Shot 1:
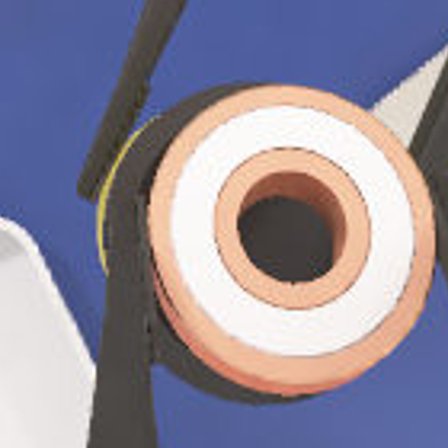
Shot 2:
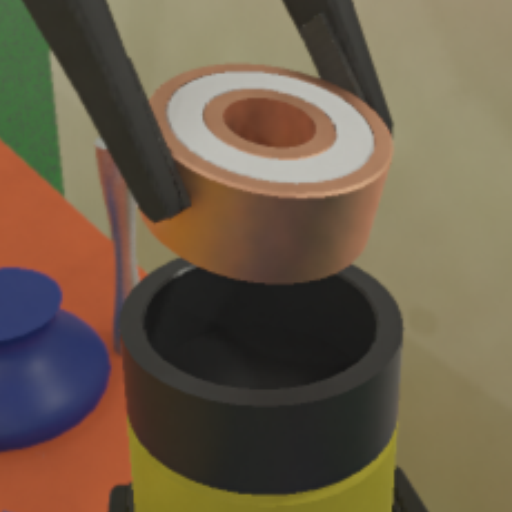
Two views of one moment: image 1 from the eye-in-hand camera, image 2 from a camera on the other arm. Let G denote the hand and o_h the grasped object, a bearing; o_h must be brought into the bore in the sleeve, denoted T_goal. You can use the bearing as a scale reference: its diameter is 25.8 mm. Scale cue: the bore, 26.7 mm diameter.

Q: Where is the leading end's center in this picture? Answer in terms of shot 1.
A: (282, 247)
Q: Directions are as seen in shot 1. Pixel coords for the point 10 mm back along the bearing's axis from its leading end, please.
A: (291, 228)
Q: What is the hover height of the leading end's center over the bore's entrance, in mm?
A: 14 mm
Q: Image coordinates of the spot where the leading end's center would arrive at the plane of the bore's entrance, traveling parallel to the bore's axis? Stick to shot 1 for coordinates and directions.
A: (262, 241)
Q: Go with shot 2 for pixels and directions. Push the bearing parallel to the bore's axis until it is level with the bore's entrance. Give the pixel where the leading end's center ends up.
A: (253, 314)
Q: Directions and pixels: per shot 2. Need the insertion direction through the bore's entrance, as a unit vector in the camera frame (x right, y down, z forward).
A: [0.07, 0.90, 0.42]
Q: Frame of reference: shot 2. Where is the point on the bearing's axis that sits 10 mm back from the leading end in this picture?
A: (267, 129)
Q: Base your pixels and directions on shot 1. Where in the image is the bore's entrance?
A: (258, 238)
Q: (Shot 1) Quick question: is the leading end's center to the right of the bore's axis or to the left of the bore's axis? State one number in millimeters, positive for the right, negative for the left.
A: 0
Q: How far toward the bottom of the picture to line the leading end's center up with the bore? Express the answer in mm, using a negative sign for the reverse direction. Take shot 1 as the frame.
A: 0
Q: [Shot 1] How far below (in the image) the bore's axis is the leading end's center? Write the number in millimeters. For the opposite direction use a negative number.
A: 0
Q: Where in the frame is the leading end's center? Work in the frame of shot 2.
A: (252, 206)
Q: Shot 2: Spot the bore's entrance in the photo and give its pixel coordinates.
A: (258, 314)
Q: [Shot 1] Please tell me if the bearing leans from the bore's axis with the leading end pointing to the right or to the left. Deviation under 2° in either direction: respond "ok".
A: right
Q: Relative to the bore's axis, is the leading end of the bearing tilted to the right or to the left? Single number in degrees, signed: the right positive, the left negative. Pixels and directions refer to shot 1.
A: +4
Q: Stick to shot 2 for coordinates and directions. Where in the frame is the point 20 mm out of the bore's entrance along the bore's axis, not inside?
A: (256, 159)
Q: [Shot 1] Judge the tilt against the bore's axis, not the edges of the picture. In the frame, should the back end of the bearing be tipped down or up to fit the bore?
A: down
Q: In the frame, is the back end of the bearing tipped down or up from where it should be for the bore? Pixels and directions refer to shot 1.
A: up
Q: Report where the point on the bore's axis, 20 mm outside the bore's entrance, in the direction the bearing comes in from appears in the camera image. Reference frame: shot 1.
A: (287, 246)
